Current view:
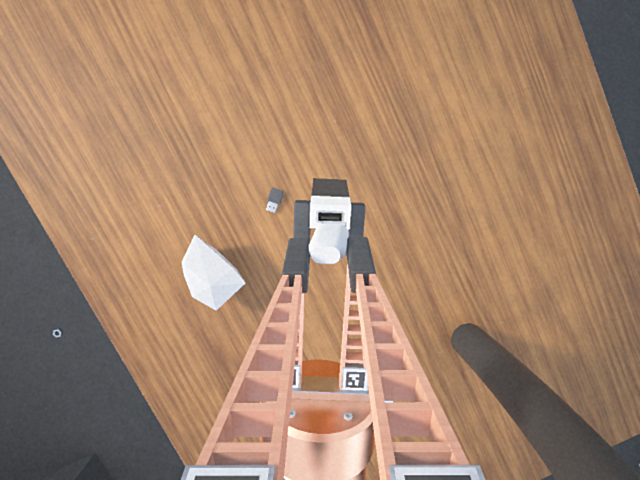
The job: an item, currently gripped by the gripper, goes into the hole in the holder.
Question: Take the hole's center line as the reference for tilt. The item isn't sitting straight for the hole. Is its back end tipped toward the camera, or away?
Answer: Toward

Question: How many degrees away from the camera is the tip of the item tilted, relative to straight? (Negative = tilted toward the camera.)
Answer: 6°

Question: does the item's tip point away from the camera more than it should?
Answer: yes

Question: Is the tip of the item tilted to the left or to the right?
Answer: The tip is tilted to the right.

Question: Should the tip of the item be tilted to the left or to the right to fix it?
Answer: The tip should be tilted to the left.

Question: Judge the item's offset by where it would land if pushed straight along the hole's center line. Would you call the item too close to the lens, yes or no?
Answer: No

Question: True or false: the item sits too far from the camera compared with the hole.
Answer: True

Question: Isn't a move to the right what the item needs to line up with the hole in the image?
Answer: No

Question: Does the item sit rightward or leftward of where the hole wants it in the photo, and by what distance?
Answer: Rightward, 2.0 mm
